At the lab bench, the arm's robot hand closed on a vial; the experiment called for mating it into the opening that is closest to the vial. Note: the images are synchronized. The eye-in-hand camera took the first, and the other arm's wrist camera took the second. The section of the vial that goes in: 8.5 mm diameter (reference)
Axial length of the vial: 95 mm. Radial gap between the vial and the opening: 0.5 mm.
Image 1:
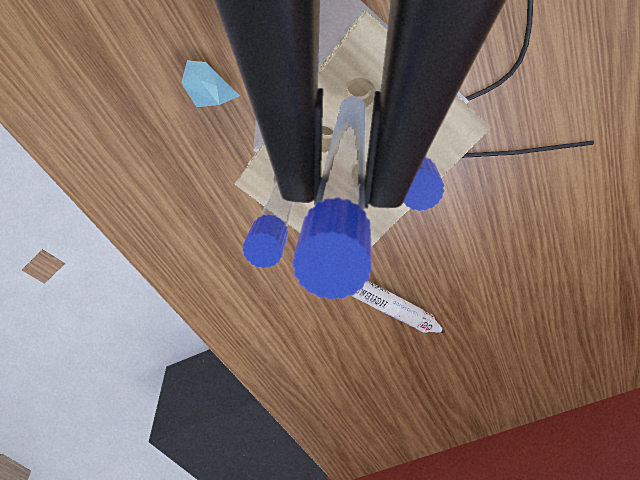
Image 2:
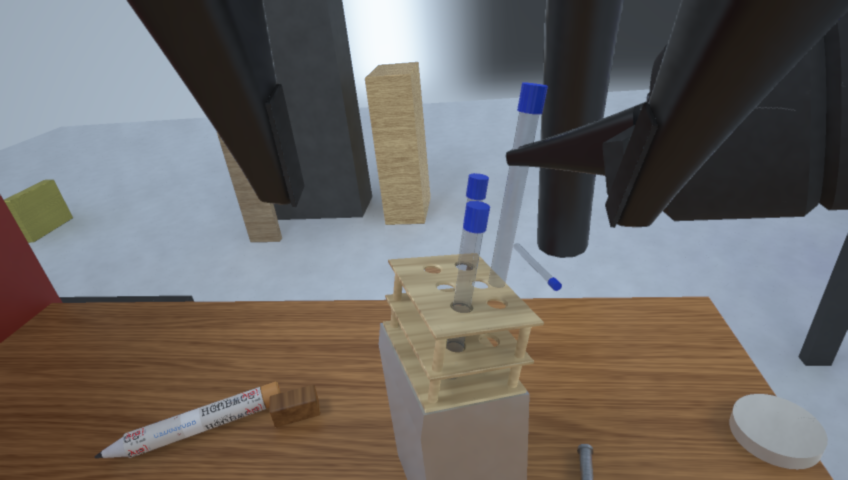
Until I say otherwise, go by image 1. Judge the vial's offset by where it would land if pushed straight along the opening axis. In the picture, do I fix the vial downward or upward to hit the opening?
Fix it upward in the picture.
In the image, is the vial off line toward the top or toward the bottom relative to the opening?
Toward the bottom
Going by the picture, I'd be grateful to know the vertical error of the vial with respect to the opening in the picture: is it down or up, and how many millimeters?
Down, 3 mm
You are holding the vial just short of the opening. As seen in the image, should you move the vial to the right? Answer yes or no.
Yes
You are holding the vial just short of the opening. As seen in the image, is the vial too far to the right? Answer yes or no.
No
